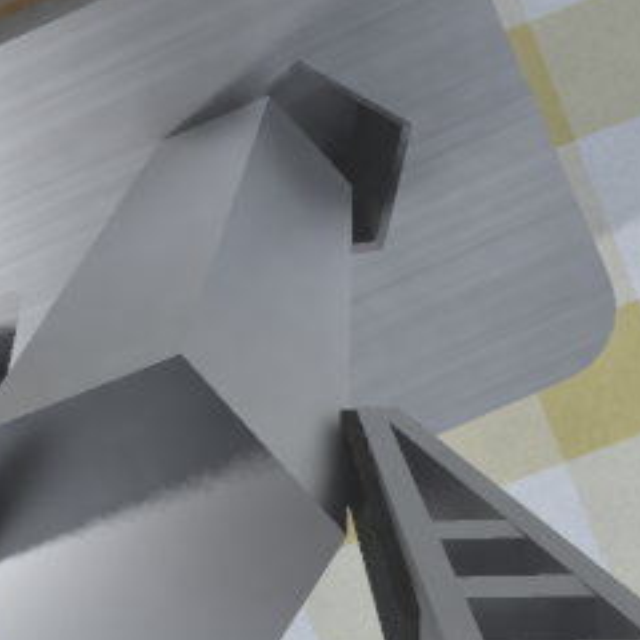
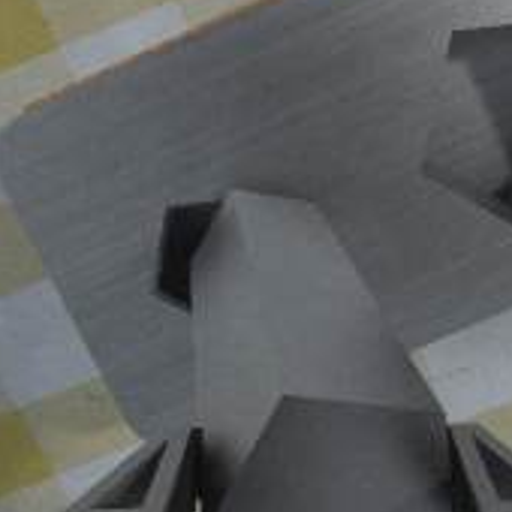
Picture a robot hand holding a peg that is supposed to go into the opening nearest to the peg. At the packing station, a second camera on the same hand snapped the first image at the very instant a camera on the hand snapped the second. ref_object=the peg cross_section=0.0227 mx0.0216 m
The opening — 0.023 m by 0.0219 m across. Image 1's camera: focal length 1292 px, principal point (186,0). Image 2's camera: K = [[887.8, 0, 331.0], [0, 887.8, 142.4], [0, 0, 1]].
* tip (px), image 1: (248,194)
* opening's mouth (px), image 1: (308,170)
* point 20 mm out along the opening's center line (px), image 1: (329,222)
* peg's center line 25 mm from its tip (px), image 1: (227,264)
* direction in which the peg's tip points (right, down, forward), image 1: [0.13, -0.12, 0.98]
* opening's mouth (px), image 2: (220,262)
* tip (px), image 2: (262,251)
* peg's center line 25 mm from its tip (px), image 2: (278,303)
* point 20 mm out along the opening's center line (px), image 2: (207,302)
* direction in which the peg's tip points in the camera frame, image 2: [-0.17, -0.17, 0.97]
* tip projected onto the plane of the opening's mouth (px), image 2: (262,248)
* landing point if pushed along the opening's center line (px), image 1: (247,190)
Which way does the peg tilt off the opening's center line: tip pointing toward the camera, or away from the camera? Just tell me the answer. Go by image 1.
away
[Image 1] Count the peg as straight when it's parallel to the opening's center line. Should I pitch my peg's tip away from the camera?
No.
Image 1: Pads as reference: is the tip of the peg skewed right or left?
right
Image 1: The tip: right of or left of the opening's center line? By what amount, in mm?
7.5 mm left
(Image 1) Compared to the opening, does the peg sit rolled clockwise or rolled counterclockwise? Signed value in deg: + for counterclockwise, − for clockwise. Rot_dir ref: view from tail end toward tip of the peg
-18
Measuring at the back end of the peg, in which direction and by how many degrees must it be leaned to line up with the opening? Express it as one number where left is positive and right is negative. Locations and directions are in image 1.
-8°
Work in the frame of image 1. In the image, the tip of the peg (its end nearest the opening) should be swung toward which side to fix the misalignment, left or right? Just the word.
left
